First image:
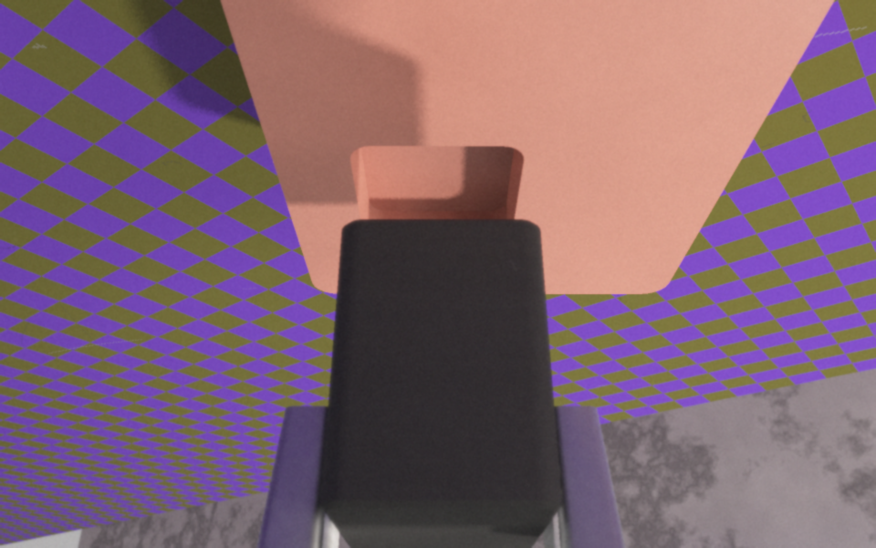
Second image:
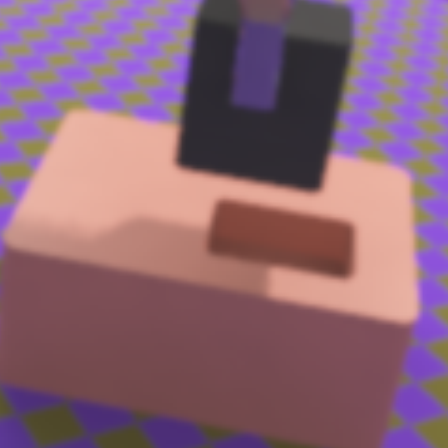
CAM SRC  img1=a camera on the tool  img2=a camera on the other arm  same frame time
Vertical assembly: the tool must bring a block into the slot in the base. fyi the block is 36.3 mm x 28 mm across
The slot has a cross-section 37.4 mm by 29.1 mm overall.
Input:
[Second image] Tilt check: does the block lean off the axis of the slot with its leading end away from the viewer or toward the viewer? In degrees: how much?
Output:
0.0°

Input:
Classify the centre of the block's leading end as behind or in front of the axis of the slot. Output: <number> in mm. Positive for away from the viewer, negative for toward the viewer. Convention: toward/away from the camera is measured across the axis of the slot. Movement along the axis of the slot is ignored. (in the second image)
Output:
0.5

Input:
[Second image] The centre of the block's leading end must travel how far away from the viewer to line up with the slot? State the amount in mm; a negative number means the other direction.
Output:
-0.5

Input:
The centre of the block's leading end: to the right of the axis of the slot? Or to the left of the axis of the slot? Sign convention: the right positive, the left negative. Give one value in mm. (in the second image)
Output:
-11.2

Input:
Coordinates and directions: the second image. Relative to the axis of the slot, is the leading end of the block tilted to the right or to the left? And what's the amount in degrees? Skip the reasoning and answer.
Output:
0.0°
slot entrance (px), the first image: (437, 210)
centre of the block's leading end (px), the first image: (441, 279)
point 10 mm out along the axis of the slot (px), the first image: (437, 256)
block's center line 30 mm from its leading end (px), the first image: (441, 469)
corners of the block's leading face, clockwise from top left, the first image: (344, 219), (537, 219), (515, 325), (367, 325)
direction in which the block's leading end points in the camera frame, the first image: [0.00, -0.88, 0.48]
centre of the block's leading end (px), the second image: (251, 156)
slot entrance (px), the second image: (282, 237)
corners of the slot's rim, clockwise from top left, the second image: (216, 196), (355, 222), (354, 282), (202, 253)
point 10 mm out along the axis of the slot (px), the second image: (288, 203)
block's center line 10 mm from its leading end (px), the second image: (258, 120)
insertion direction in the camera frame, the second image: [-0.13, 0.89, 0.44]
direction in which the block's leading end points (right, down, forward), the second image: [-0.13, 0.89, 0.44]
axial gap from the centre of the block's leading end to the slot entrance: 20.6 mm
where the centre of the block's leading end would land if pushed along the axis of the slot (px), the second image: (238, 227)
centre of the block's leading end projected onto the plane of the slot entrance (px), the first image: (441, 173)

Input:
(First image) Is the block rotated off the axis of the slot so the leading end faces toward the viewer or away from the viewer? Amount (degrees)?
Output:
0.0°
